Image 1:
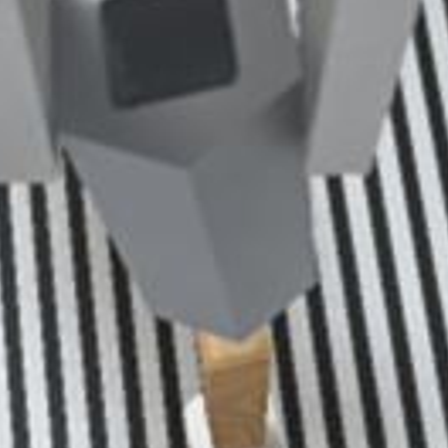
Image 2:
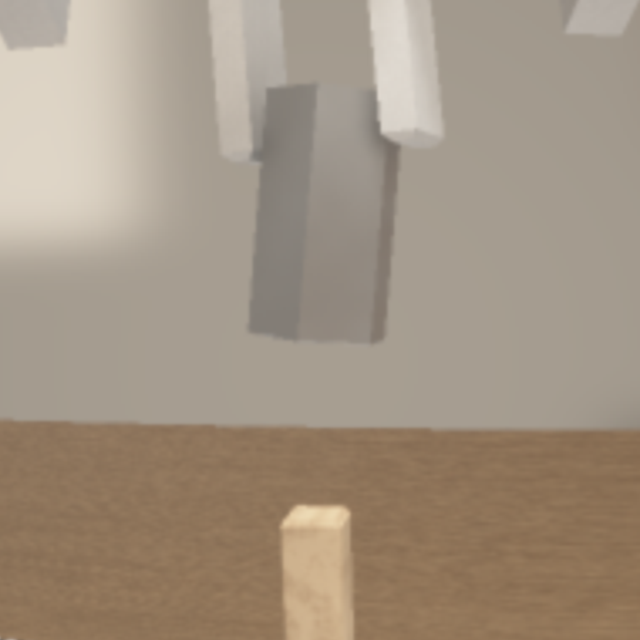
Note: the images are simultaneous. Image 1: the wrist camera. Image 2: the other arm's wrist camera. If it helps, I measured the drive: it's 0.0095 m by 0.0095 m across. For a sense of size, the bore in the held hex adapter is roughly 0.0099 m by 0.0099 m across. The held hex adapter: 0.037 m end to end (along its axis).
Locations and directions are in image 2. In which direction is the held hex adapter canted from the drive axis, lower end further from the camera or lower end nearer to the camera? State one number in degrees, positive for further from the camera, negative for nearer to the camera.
0
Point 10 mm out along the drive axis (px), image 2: (313, 449)
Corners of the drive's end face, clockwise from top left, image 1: (198, 311), (253, 298), (266, 350), (210, 363)
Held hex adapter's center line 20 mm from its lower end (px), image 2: (327, 205)
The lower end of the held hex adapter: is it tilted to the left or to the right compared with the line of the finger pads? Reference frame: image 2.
Left
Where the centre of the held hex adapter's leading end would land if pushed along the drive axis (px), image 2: (323, 508)
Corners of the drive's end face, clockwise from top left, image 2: (295, 505), (344, 506), (336, 519), (284, 518)
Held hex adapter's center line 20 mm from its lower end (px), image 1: (200, 159)
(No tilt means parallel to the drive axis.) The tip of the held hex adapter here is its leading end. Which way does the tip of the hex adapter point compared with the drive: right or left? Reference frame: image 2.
Left
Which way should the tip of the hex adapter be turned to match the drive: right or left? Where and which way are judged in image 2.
Right
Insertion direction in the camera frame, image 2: [0.04, 0.99, 0.11]
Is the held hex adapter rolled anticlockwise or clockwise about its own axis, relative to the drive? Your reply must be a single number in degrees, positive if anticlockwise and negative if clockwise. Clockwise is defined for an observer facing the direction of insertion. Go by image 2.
-4
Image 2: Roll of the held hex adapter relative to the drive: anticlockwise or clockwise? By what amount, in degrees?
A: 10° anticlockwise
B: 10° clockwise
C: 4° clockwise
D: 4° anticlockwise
C
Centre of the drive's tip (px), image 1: (232, 330)
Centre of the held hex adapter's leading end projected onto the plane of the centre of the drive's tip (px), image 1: (229, 347)
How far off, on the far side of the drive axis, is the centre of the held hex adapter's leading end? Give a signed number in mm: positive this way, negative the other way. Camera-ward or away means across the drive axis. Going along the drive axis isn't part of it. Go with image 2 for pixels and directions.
2.1
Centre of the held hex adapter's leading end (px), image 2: (317, 337)
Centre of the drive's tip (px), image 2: (315, 512)
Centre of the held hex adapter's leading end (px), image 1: (226, 254)
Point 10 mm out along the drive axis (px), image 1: (231, 299)
